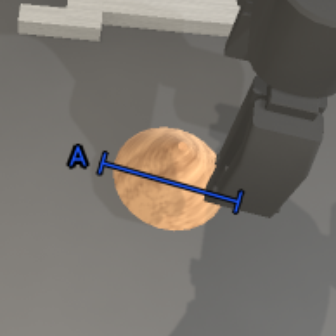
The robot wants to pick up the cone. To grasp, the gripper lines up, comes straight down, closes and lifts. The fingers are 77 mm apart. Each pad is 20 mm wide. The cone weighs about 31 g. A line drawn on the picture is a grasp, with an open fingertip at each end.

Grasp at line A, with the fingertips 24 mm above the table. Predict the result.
It slips out of the fingers as they lift.
